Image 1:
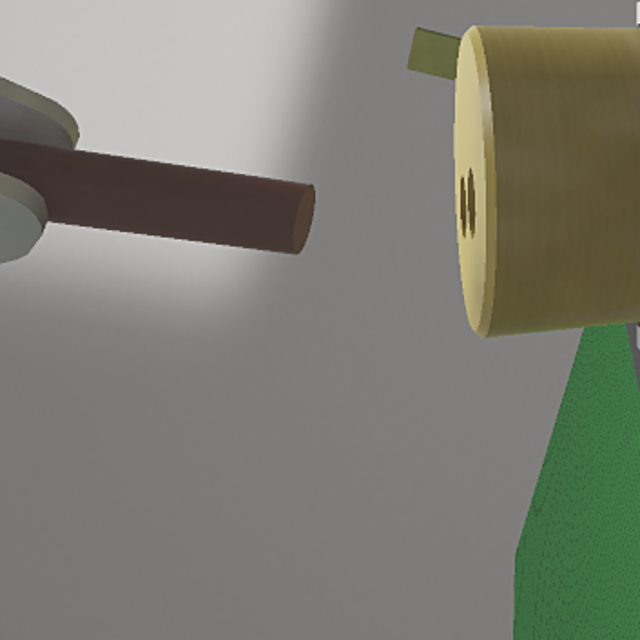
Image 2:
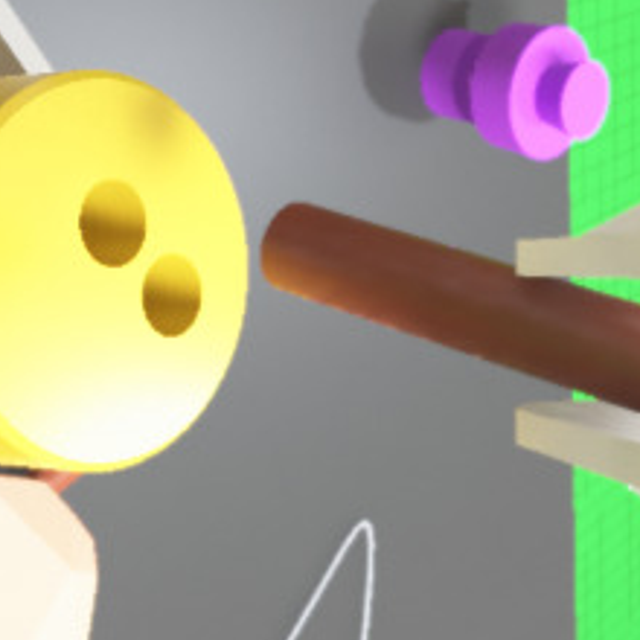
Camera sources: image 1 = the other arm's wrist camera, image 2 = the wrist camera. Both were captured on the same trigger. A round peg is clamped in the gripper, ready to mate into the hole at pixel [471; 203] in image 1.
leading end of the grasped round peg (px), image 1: (304, 219)
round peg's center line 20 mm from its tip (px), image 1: (169, 200)
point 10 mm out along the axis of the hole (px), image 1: (407, 206)
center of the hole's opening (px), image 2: (114, 223)
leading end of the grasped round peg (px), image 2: (292, 245)
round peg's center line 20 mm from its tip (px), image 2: (419, 286)
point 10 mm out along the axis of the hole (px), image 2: (172, 222)
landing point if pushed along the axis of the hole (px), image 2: (140, 246)
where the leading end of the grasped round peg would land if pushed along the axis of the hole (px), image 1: (468, 210)
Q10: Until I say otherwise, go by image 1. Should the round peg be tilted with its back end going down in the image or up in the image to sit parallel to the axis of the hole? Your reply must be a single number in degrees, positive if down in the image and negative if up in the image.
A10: 12
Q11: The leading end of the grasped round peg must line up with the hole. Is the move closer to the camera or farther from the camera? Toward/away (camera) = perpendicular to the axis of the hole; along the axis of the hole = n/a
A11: closer
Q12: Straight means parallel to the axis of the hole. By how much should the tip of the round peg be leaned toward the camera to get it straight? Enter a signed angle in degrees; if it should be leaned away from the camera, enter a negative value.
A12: -8°
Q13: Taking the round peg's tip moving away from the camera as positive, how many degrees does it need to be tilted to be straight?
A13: 8°
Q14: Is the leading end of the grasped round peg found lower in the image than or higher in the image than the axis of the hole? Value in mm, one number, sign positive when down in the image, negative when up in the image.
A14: 1.1
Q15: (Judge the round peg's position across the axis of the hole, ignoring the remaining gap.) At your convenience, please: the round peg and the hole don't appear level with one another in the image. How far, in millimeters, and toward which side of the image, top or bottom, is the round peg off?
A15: Toward the bottom, 1.1 mm
